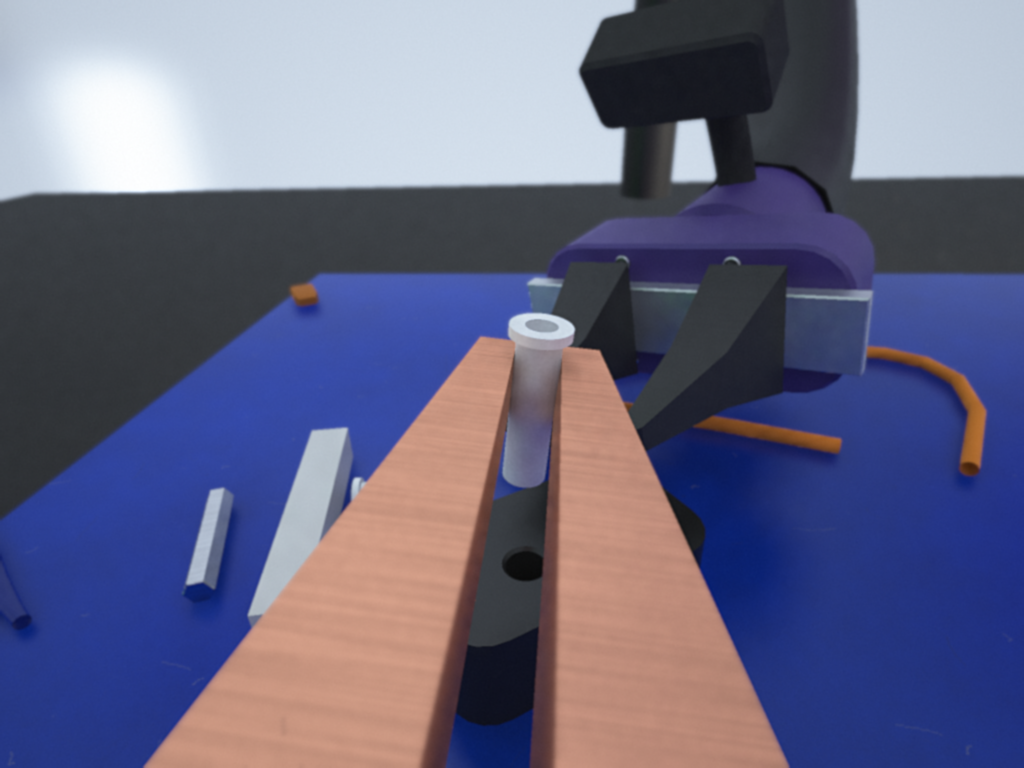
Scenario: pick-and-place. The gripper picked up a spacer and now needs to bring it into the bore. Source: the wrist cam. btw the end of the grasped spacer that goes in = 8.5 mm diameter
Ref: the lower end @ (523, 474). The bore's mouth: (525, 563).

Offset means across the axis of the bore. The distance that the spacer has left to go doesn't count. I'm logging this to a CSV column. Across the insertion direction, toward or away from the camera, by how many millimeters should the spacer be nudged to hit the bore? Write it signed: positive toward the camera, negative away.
-3
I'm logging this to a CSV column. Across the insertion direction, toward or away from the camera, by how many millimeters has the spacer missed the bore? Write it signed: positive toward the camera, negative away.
3
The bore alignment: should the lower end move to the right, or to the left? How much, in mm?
0 mm
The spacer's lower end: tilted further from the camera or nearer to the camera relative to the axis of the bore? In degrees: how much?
further, 1°
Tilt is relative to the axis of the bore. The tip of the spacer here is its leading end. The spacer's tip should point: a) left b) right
b
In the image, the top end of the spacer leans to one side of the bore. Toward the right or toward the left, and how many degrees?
Toward the right, 7°
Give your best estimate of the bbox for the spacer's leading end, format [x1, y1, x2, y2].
[502, 461, 544, 487]
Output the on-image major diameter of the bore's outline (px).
41 px
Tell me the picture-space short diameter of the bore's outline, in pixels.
30 px
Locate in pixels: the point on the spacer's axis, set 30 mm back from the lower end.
(540, 337)
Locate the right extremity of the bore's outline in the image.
(546, 562)
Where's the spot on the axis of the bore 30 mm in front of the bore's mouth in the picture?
(523, 453)
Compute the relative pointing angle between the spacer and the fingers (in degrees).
90°
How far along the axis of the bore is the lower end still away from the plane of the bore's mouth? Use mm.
27 mm
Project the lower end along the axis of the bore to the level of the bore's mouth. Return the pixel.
(526, 572)
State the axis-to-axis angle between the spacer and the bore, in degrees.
7°
